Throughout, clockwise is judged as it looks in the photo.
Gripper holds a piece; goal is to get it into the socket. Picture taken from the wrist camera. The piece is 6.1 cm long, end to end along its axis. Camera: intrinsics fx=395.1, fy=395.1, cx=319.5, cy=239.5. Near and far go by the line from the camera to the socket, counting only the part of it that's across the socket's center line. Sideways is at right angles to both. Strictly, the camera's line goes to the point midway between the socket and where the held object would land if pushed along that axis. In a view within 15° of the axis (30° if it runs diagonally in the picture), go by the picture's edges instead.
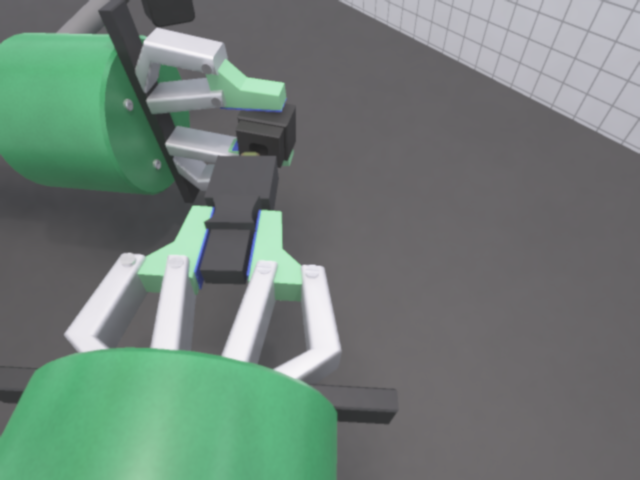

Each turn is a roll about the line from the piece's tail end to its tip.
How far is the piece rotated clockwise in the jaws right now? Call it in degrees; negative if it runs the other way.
-4
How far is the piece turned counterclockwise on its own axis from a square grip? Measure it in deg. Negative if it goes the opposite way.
4
